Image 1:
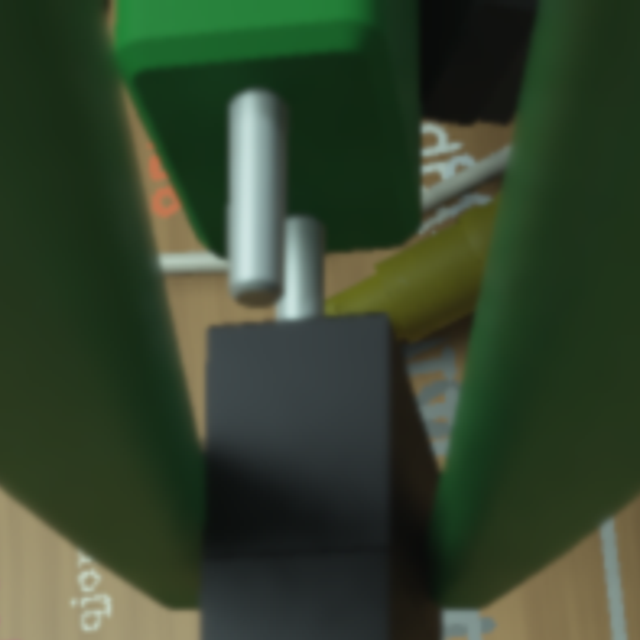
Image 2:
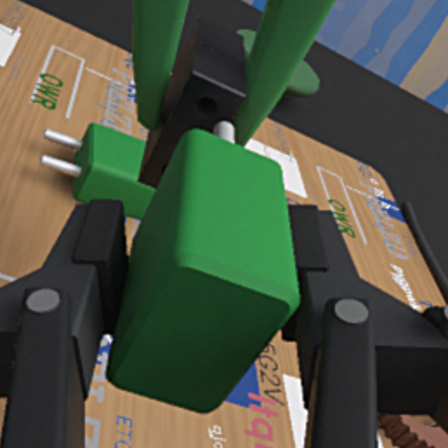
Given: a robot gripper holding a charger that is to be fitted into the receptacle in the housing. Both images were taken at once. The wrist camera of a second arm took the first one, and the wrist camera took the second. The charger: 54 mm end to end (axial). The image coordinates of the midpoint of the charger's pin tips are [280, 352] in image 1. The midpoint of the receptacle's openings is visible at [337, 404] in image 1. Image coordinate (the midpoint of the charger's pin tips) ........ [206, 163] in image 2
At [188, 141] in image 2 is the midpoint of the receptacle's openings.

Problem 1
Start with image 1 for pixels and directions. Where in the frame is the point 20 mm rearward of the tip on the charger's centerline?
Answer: [282, 128]

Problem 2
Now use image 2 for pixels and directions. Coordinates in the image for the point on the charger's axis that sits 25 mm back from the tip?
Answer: [202, 231]

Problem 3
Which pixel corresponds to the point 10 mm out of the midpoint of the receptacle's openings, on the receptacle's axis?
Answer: [186, 164]

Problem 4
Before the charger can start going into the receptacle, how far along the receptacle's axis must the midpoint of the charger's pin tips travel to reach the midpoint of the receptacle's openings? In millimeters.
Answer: 5.1 mm

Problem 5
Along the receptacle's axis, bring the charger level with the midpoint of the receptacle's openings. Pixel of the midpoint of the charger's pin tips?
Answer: [206, 151]

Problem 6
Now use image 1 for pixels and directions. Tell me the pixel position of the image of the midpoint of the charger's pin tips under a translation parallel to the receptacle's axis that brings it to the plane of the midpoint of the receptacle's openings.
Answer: [279, 411]

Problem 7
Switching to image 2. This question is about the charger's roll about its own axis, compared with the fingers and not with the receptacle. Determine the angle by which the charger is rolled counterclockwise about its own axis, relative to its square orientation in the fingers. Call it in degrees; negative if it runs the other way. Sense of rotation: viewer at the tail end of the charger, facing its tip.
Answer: -24

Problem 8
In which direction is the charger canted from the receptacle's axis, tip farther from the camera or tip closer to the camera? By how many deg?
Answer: 0°

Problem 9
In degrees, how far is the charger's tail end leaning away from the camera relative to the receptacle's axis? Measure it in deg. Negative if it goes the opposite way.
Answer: 0

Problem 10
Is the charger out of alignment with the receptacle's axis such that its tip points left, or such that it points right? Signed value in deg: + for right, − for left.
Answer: 0

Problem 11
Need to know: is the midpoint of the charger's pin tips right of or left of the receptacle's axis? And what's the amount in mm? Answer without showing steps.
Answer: 4.4 mm right

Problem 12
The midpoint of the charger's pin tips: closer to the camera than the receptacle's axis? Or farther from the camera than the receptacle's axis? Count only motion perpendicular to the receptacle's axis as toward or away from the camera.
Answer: farther

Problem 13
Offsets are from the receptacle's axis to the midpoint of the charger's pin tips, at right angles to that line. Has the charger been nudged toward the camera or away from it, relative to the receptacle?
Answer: Away from it

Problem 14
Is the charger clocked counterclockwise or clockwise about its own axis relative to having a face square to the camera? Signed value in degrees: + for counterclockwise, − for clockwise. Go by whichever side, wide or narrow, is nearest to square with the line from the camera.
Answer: -21
